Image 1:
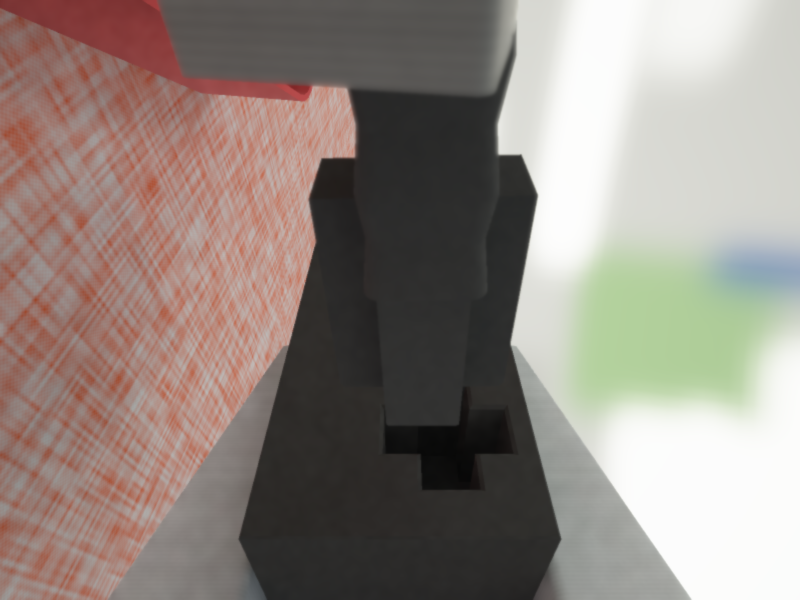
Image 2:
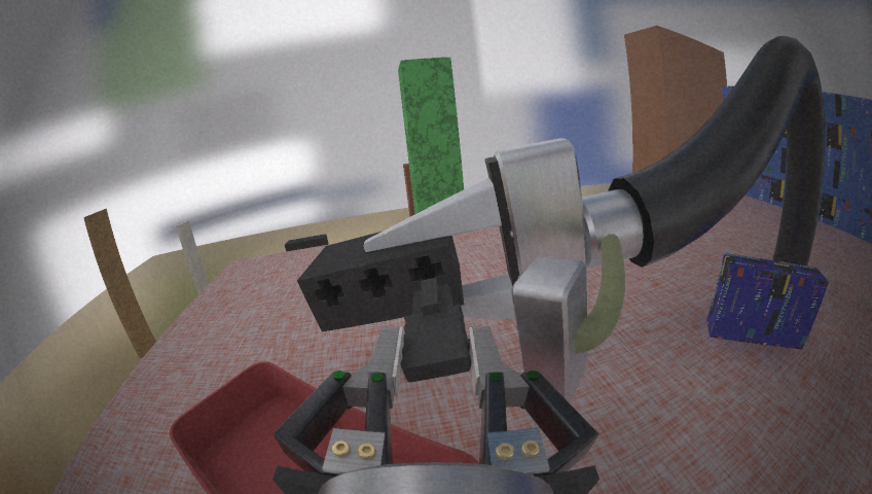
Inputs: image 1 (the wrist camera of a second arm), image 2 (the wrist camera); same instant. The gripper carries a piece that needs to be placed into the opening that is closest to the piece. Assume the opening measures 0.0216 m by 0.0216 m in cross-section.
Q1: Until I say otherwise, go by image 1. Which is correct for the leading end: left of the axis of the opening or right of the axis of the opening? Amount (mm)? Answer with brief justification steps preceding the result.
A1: Leading end at [420, 362], opening at [446, 428]
Gap along the axis ≈ 20.0 mm
Pushed straight in, it lands at [417, 446]
Its miss has a component of 27.4 px left
Scale that way ≈ 5.95 px/mm
Offset = 27.4 / 5.95 = 4.6 mm
Answer: Left, 4.6 mm
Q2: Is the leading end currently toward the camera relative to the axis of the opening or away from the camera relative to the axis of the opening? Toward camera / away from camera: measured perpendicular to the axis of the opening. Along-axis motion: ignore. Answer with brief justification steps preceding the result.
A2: Image 1: leading end at [420, 362], opening at [446, 428]
Image 2: leading end at [432, 293], opening at [426, 272]
Let g be the gap along the axis, d the offset away from image 1's camera, and s the offset to the right in image 1
s ≈ -4.6 mm
In image 1 it looks 8.3 mm out along the axis: 0.59 g + 0.81 d + 0.04 s = 8.3
In image 2 it looks 5.0 mm across the axis (right is positive): -0.97 d - 0.24 s = 5.0
Solving: g = 19.9 mm, d = -4.0 mm
Answer: Toward
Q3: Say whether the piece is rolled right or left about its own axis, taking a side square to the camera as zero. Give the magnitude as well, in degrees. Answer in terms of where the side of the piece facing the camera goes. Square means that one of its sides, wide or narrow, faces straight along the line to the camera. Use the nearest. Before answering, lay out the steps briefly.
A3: Across its leading end, its midline runs from [348, 363] to [493, 362]
Square to the camera, that would run from [348, 362] to [494, 363]
So it's rolled about 1° right
Answer: Right, 1 deg
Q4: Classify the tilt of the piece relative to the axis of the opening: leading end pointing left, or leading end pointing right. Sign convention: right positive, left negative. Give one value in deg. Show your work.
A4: Leading end at [420, 362]
30 mm back along its center line: [421, 158]
If it were straight, that would be at [429, 153]
The difference has a component of 6.5 px left
At about 10.21 px/mm, that's 6.5 / 10.21 = 0.6 mm
Its tail end leans asin(0.6 / 30) = 1° that way, so its leading end points right
Answer: +1
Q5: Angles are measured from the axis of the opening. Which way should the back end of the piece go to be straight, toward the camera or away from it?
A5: Away from the camera, by 3°.
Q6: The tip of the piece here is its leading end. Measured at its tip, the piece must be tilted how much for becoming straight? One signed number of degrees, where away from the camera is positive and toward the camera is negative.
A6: -3°
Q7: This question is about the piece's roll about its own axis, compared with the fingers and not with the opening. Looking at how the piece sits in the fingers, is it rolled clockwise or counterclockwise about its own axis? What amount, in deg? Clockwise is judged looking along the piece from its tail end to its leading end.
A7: Counterclockwise, 14 deg
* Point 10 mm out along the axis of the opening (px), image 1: [450, 390]
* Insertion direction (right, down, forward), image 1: [0.00, 0.78, 0.63]
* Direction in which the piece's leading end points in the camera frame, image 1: [0.03, 0.75, 0.66]
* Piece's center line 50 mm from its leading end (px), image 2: [435, 348]
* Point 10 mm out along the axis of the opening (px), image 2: [425, 279]
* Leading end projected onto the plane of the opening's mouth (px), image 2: [433, 277]
